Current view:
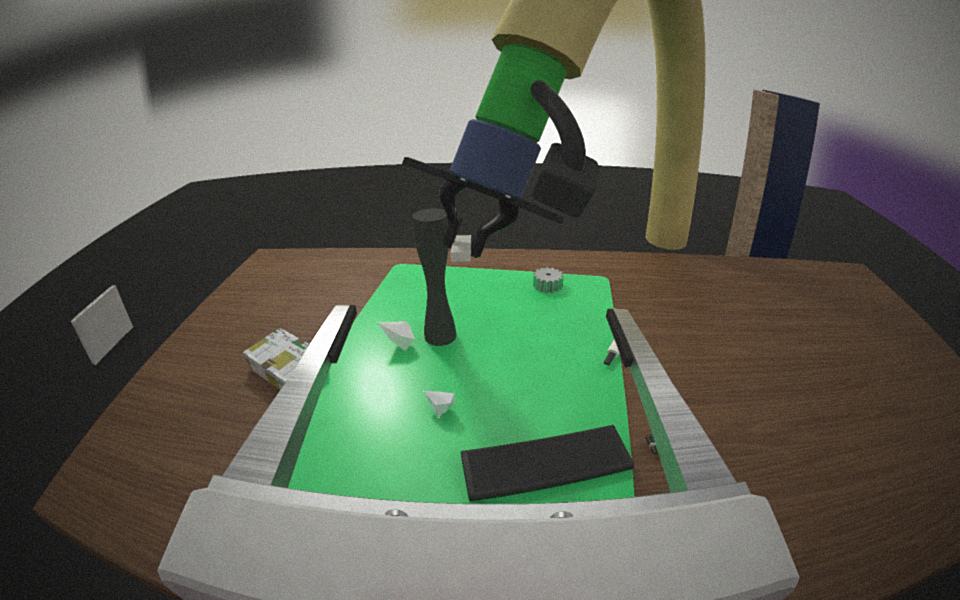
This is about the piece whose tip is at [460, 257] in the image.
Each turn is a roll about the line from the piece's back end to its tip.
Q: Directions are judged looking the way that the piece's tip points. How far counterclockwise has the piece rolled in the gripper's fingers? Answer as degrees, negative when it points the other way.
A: -23
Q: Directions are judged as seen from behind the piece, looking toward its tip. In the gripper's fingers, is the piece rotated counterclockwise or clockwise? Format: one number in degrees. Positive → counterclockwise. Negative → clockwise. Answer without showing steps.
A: -23
